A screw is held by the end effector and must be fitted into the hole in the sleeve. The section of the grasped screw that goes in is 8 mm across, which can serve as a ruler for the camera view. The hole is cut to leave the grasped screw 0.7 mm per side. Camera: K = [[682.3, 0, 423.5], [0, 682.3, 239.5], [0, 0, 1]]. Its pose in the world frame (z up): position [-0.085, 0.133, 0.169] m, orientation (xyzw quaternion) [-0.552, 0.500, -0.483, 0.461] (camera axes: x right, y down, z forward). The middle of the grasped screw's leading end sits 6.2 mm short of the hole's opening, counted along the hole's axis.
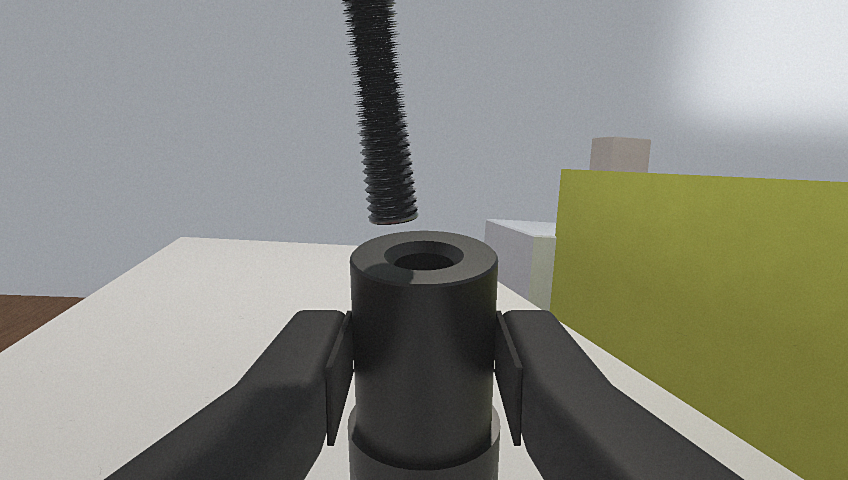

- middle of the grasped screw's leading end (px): (394, 219)
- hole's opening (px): (423, 254)
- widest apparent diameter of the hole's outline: 60 px
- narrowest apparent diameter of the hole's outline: 22 px
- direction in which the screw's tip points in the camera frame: [0.10, 0.96, 0.25]
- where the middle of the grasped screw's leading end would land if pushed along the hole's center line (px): (394, 256)
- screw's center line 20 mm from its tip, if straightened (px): (391, 87)
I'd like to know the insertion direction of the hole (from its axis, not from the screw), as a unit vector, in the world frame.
[0.25, -0.06, -0.97]
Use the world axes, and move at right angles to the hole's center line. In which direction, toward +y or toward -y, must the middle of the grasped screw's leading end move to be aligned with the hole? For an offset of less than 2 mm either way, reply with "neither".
-y
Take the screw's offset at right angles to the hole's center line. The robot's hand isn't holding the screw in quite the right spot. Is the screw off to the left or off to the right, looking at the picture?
It's off to the left.
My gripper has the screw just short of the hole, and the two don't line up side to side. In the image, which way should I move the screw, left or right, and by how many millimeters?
Right, 4.6 mm
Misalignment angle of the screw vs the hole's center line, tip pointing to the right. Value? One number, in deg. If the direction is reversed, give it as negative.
6
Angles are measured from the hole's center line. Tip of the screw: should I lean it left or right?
Left.
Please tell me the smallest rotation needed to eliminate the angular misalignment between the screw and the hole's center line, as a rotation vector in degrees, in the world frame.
[6, -6, 2]
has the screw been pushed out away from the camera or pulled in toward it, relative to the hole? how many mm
pulled in toward the camera, 0.7 mm
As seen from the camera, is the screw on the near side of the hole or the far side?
near
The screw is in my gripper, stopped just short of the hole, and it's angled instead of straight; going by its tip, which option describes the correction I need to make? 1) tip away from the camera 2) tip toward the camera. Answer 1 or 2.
1
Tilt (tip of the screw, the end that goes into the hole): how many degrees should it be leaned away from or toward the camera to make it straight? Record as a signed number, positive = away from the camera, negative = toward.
6°
